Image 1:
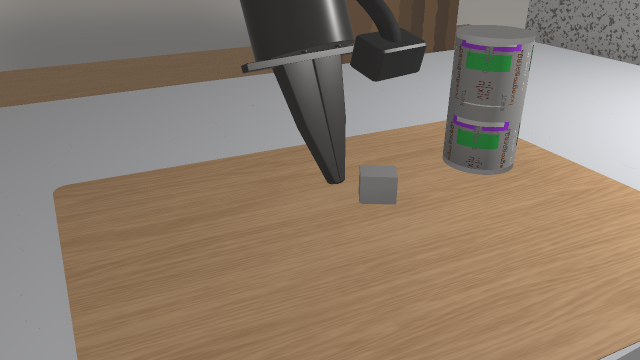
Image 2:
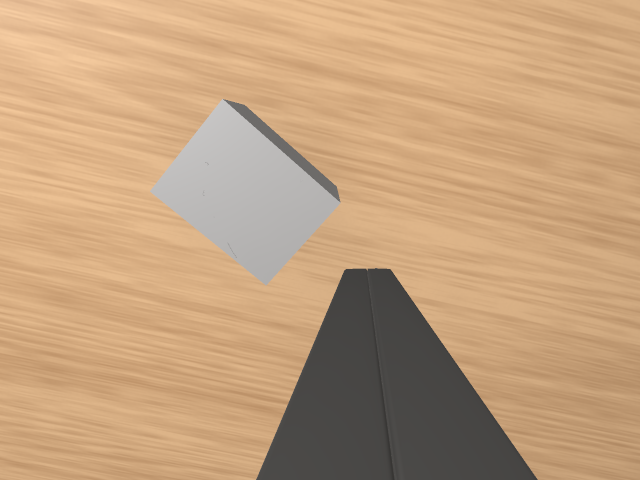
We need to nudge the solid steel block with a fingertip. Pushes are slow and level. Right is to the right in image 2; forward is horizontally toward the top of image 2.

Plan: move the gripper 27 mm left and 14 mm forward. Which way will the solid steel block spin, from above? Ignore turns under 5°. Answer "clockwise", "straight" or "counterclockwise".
clockwise

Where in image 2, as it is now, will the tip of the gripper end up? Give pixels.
[247, 224]

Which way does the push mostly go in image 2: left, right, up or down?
left
